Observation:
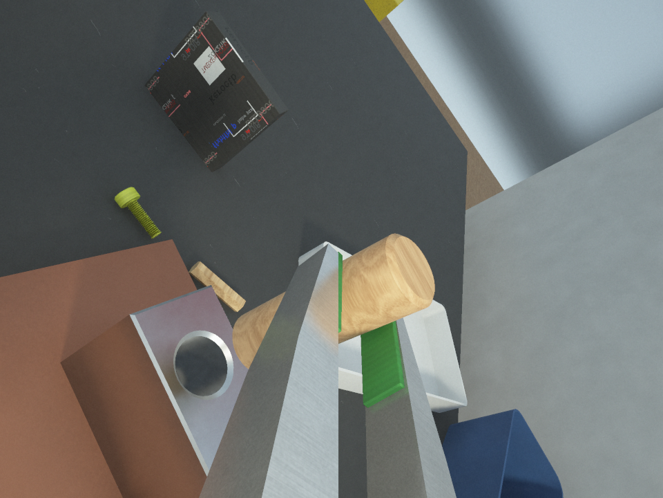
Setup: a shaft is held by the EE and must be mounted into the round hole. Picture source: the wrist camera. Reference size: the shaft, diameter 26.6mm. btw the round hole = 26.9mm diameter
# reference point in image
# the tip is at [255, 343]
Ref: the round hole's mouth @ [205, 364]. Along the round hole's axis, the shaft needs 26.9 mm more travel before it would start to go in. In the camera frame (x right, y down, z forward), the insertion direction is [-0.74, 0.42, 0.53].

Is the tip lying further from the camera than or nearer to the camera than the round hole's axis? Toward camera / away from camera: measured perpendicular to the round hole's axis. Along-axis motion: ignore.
Further
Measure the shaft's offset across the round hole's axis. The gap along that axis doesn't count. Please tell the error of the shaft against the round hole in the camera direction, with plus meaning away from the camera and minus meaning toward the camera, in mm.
+6.4 mm
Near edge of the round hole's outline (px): [180, 375]
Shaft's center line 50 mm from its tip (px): [343, 301]
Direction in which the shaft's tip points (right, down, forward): [-0.74, 0.42, 0.53]
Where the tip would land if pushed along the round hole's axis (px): [217, 361]
